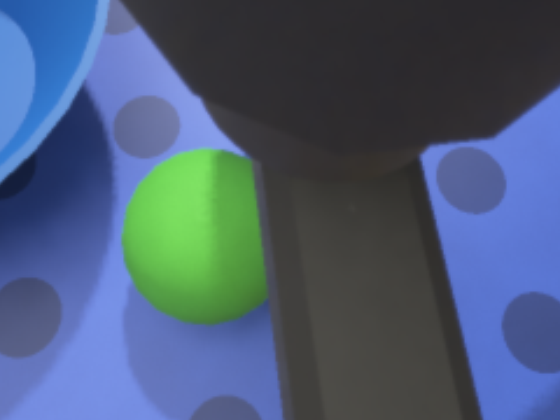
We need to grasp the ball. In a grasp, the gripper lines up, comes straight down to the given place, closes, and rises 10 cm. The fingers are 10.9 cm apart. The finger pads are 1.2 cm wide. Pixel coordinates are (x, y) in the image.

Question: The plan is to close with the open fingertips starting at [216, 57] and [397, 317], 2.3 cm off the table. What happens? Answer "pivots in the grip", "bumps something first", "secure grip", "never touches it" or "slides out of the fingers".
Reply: never touches it
